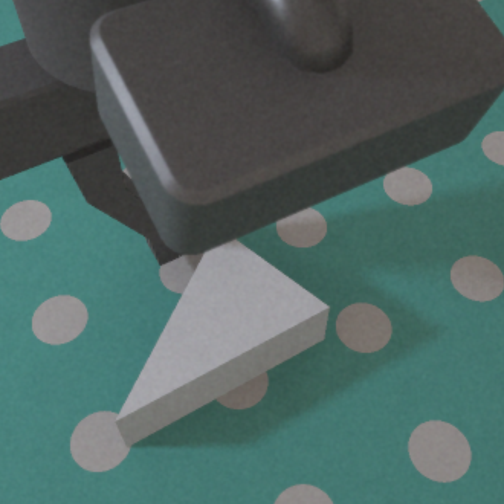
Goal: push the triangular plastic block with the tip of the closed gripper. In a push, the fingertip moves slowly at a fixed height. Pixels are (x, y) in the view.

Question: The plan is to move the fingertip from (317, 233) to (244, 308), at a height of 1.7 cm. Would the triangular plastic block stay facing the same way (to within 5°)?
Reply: Yes
